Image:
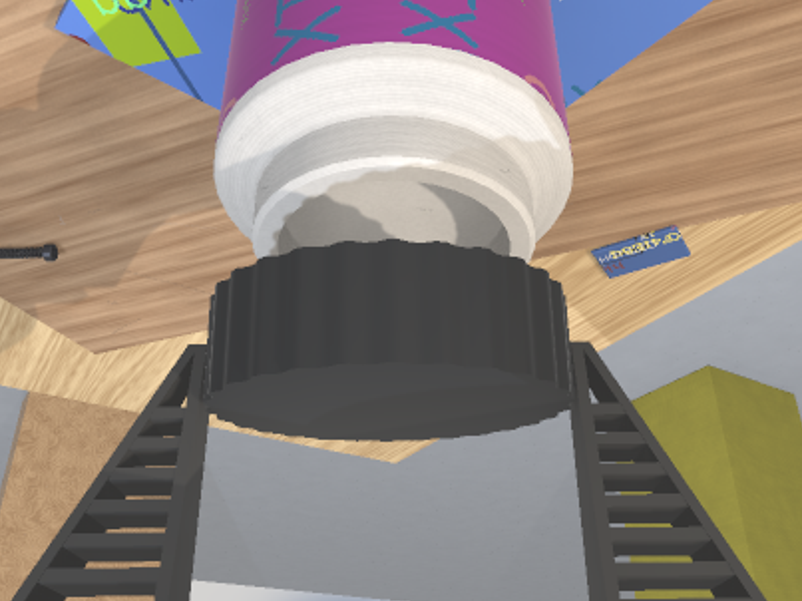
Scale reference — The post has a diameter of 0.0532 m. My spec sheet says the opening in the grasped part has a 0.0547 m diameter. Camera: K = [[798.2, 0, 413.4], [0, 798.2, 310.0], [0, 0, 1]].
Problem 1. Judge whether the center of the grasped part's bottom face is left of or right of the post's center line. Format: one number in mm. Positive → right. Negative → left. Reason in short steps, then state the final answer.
Leading end at (389, 310), post at (394, 254)
Gap along the axis ≈ 17.2 mm
Pushed straight on, it lands at (389, 227)
Its miss has a component of 4.6 px left
Scale that way ≈ 5.44 px/mm
Offset = 4.6 / 5.44 = 0.8 mm
Answer: -0.8

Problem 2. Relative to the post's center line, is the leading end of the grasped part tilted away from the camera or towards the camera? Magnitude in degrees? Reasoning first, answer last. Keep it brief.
If it were straight, the grasped part would be seen about 60° from end-on
It's seen about 71° from end-on
Its rear end leans 71 - 60 = 11° away from the camera, so its leading end points towards the camera
Answer: 11 deg towards

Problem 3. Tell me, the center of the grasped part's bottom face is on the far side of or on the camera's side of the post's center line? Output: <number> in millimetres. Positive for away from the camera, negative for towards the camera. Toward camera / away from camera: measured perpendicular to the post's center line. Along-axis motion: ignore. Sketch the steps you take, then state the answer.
Leading end at (389, 310), post at (394, 254)
Gap along the axis ≈ 17.2 mm
Pushed straight on, it lands at (389, 227)
Its miss has a component of 27.2 px towards the camera
Scale that way ≈ 3.12 px/mm
Offset = 27.2 / 3.12 = 8.7 mm
Answer: -8.7
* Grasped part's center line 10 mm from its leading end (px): (389, 368)
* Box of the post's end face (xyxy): [258, 165, 529, 320]
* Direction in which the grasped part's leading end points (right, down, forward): [-0.02, -0.95, 0.33]
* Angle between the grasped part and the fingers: 11 deg
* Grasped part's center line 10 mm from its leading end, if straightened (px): (389, 364)
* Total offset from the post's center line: 8.8 mm
